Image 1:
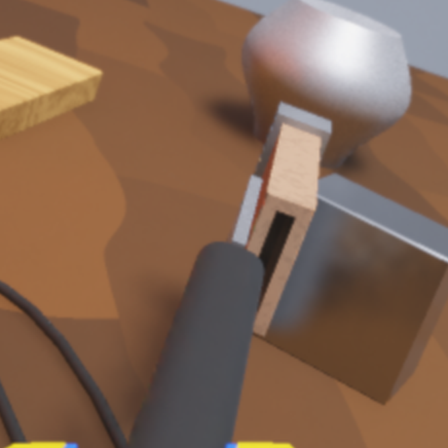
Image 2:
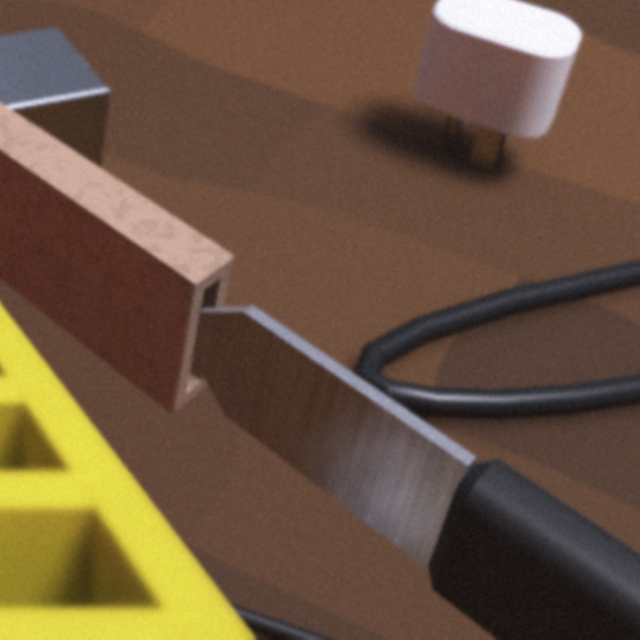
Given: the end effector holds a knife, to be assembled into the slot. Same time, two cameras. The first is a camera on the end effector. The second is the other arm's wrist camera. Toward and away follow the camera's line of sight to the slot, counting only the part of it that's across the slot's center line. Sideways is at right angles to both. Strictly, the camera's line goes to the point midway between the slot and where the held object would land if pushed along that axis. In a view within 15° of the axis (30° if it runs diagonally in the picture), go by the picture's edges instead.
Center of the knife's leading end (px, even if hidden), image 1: (240, 216)
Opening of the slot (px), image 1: (265, 266)
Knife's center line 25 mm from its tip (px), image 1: (227, 261)
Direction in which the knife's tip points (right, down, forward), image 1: [0.03, -0.30, 0.95]
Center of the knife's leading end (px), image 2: (198, 332)
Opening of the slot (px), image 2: (202, 337)
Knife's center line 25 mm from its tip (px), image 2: (331, 429)
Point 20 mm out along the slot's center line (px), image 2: (301, 408)
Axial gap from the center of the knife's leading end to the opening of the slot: 4.2 mm
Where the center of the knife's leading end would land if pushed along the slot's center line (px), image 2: (177, 317)
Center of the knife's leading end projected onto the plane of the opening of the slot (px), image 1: (242, 209)
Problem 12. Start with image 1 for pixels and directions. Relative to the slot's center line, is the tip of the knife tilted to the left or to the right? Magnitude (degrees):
0°
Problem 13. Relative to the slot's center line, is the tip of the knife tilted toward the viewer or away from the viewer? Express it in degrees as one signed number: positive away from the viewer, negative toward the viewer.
0
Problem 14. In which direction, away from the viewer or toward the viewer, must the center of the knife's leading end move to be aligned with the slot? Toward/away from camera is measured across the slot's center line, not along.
Away
